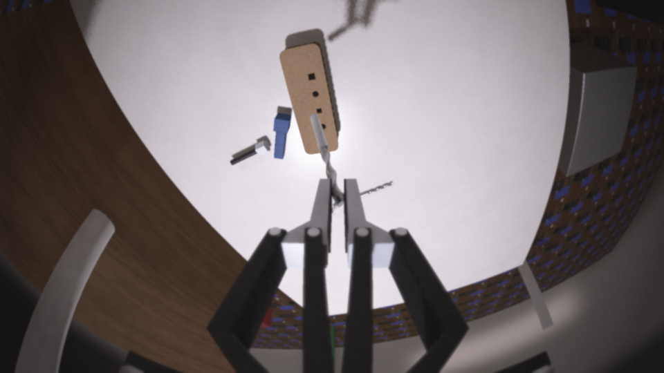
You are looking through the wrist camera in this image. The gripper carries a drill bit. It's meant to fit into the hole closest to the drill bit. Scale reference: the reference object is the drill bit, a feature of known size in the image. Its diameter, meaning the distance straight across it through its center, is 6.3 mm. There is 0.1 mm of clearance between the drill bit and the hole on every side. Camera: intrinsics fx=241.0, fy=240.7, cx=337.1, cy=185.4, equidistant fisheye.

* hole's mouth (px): (315, 94)
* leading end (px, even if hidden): (314, 116)
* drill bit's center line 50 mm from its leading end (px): (329, 167)
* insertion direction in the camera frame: [0.00, -0.63, 0.78]
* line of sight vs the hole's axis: 18 degrees
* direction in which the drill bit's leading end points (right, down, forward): [-0.25, -0.80, 0.55]
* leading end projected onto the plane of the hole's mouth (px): (319, 91)
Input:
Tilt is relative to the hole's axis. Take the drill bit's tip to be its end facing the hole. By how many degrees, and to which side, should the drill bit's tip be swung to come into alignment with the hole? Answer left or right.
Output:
18 degrees, right
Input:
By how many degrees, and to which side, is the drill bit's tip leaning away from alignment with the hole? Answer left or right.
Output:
18 degrees, left
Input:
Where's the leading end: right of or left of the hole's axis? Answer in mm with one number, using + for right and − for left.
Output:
3
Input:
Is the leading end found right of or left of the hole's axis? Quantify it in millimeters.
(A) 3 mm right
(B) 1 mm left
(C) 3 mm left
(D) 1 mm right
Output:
A
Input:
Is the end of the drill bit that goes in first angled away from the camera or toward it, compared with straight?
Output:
toward
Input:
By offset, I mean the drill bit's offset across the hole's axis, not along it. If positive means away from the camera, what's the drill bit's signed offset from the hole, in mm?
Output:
-4 mm
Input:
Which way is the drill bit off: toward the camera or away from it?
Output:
Toward the camera, 4 mm.
